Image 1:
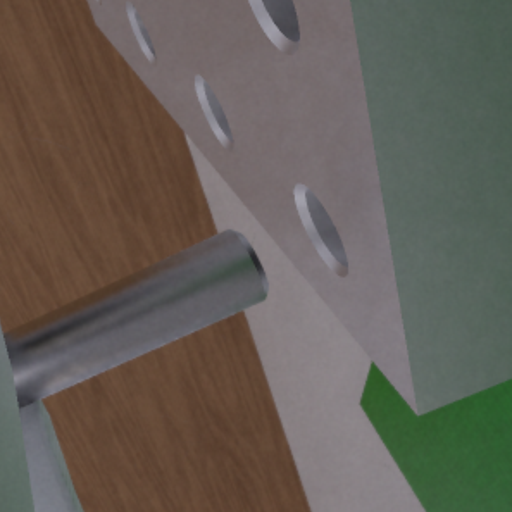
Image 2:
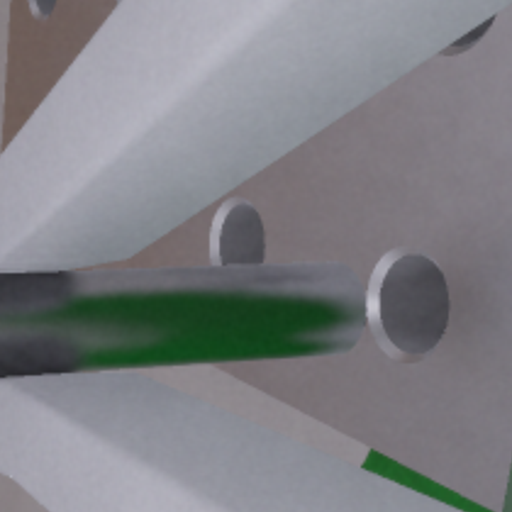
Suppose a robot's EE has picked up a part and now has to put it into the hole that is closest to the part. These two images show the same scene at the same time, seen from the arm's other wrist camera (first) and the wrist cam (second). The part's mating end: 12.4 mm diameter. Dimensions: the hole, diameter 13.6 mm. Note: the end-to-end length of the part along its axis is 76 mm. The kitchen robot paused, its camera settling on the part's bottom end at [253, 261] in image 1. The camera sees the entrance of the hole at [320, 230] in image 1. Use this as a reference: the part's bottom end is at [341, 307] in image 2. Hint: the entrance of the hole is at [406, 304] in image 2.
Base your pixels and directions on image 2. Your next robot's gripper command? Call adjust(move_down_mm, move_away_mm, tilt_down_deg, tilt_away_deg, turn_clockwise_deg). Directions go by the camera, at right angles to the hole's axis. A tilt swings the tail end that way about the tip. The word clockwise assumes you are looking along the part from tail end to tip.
adjust(0.0, 0.4, 0, 0, 0)
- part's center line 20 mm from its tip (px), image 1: [132, 315]
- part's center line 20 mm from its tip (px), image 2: [211, 314]
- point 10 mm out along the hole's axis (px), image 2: [345, 307]
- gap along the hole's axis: 1.08 cm
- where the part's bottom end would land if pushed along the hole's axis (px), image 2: [407, 304]
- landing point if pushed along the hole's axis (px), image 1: [321, 230]
